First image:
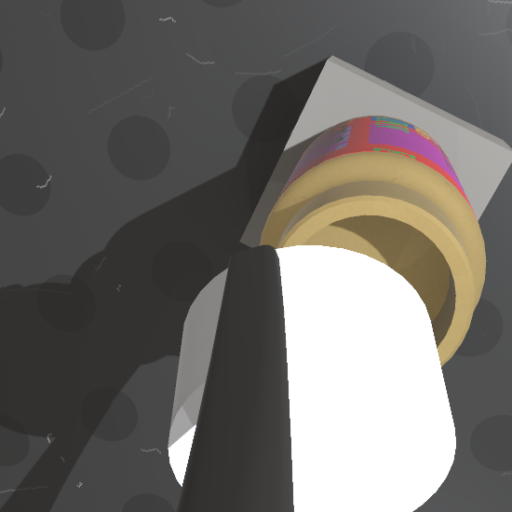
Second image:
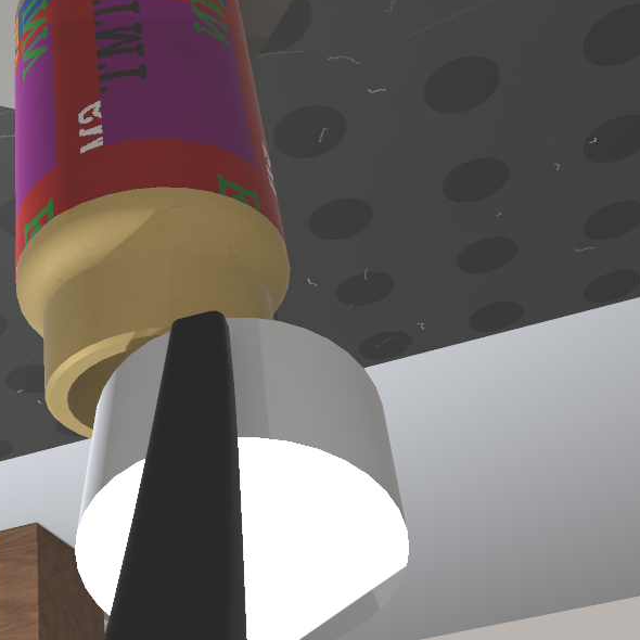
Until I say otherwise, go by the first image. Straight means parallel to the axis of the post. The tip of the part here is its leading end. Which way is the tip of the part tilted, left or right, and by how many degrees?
Left, 9 degrees

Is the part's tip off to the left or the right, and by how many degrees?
The left, 9°

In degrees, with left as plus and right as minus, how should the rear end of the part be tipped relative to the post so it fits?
+9°

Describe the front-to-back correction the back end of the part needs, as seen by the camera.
Leaning toward the camera

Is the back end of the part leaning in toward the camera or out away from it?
away

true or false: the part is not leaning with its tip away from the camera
true

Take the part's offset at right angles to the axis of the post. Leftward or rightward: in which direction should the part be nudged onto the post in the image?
Rightward

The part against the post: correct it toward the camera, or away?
toward the camera

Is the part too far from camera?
Yes
